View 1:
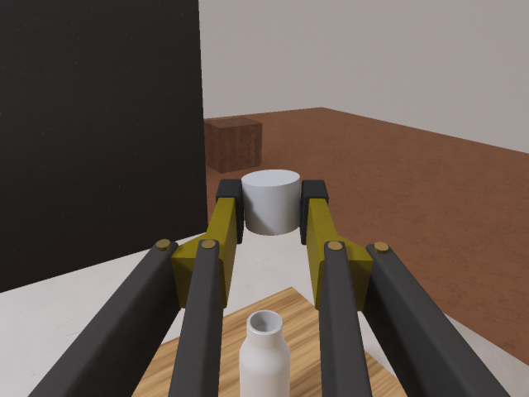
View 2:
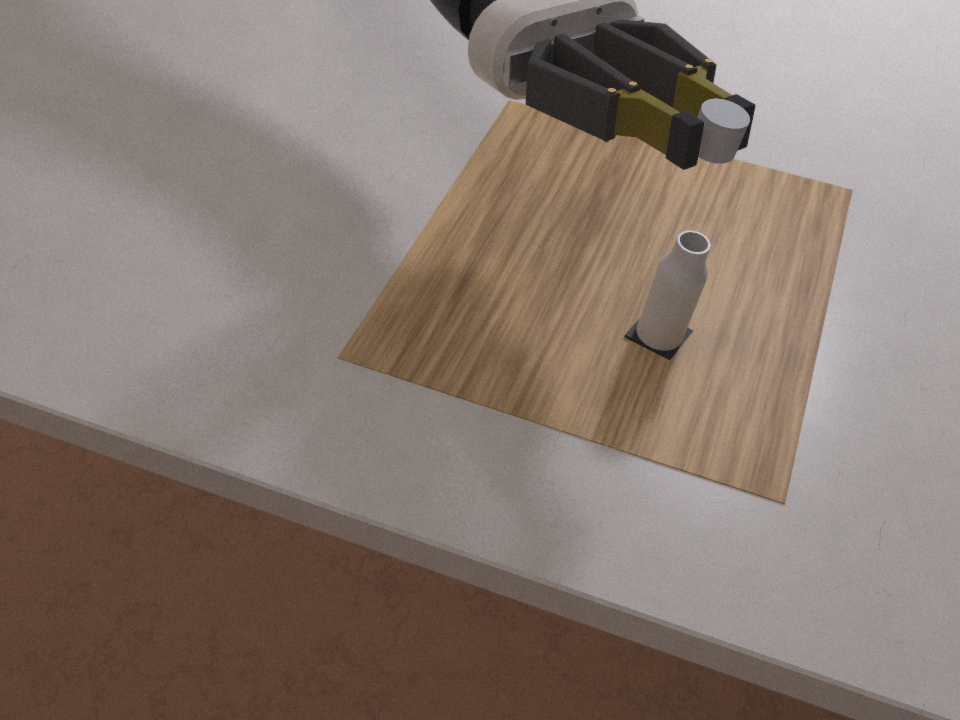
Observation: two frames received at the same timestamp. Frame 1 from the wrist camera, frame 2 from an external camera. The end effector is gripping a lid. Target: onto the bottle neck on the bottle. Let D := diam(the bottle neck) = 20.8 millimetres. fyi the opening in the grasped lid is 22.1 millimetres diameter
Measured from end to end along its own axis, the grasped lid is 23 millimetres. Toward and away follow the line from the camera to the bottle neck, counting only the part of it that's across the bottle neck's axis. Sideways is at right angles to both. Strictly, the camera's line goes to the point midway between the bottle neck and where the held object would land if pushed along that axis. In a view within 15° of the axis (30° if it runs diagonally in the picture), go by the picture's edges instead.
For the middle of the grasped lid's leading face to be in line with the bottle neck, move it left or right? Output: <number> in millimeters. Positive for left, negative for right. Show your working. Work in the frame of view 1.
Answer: Leading end at [273, 223], bottle neck at [265, 321]
Gap along the axis ≈ 64.6 mm
Pushed straight on, it lands at [271, 331]
Its miss has a component of 6.9 px right
Scale that way ≈ 1.8 px/mm
Offset = 6.9 / 1.8 = 3.8 mm
Answer: 3.8
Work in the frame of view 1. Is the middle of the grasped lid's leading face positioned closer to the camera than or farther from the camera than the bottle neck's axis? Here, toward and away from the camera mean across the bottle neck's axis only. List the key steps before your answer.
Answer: View 1: leading end at [273, 223], bottle neck at [265, 321]
View 2: leading end at [711, 148], bottle neck at [693, 242]
Let g be the gap along the axis, d the offset away from view 1's camera, and s the offset to the right in view 1
s ≈ 3.8 mm
In view 1 it looks 44.2 mm out along the axis: 0.77 g + 0.64 d - 0.01 s = 44.2
In view 2 it looks 50.6 mm out along the axis: 0.77 g - 0.37 d - 0.53 s = 50.6
Solving: g = 64.3 mm, d = -8.3 mm
Answer: Closer
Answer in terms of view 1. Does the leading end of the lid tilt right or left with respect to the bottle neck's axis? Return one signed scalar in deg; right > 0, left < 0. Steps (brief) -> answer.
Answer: Leading end at [273, 223]
20 mm back along its center line: [270, 183]
If it were straight, that would be at [273, 183]
The difference has a component of 2.7 px left
At about 2.17 px/mm, that's 2.7 / 2.17 = 1.2 mm
Its tail end leans asin(1.2 / 20) = 3° that way, so its leading end points right
Answer: 3
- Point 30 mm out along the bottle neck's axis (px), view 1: [265, 275]
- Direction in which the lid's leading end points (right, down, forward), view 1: [0.06, 0.94, 0.34]
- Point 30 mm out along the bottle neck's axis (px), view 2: [708, 203]
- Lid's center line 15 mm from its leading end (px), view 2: [720, 125]
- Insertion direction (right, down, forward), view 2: [-0.12, 0.65, 0.75]
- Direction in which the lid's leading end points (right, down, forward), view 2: [-0.17, 0.67, 0.72]
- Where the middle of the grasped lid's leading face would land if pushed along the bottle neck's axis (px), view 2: [679, 235]
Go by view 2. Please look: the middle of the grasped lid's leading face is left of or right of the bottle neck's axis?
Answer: Left
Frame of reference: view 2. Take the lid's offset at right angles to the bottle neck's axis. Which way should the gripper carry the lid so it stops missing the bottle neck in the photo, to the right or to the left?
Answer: It should carry it to the right.
